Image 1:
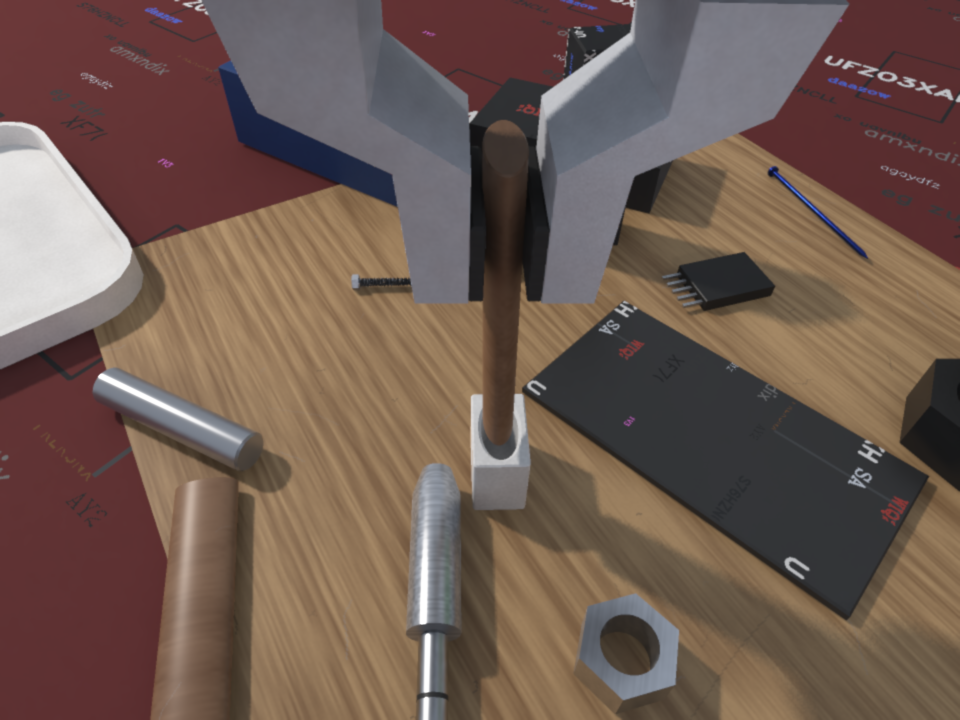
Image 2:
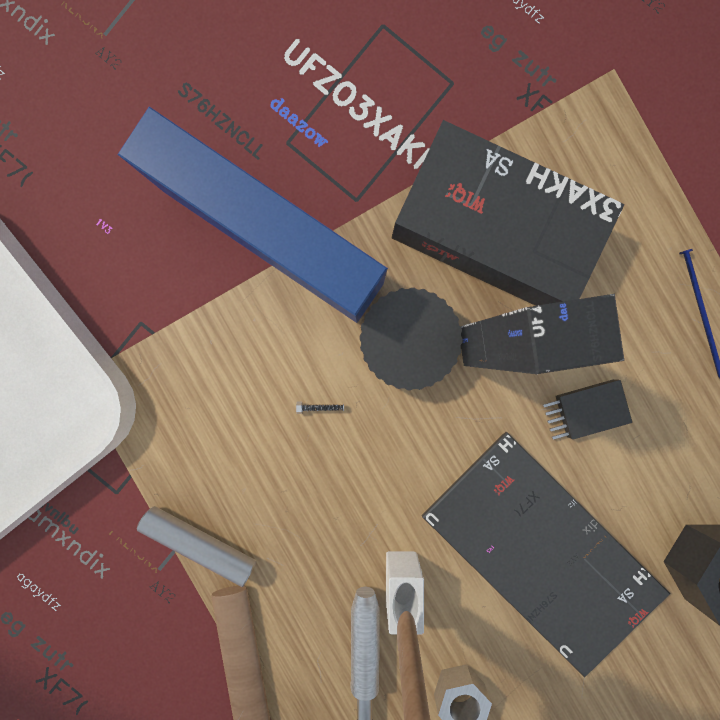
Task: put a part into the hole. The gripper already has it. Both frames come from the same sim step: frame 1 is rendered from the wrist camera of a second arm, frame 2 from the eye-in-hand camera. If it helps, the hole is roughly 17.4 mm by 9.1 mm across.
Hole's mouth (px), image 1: (499, 428)
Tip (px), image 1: (497, 418)
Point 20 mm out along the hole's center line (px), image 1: (503, 373)
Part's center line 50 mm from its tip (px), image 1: (502, 249)
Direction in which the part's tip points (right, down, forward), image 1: [0.00, 0.65, 0.76]
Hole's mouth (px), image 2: (406, 606)
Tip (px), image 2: (406, 631)
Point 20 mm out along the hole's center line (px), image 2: (413, 646)
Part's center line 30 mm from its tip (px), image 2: (415, 710)
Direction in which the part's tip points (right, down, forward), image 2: [0.03, -0.04, 1.00]
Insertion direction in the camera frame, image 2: [0.01, -0.01, 1.00]
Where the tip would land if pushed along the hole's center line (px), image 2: (404, 615)
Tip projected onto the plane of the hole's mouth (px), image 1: (496, 439)
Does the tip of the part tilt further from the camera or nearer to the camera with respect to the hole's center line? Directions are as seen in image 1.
Further
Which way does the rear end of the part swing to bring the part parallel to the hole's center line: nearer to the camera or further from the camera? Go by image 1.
Further
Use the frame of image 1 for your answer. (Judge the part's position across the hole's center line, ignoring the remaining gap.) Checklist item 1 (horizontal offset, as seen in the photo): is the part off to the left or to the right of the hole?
Left
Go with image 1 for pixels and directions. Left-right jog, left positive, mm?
-1 mm
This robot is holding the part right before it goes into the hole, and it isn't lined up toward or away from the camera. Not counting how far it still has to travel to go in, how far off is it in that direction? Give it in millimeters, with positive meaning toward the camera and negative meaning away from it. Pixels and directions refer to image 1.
+3 mm
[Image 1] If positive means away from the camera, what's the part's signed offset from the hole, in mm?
-3 mm
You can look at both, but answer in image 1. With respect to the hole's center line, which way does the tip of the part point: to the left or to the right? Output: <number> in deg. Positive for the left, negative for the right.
-1.0
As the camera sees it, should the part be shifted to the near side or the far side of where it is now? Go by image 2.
the near side
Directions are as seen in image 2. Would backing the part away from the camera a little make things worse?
Yes
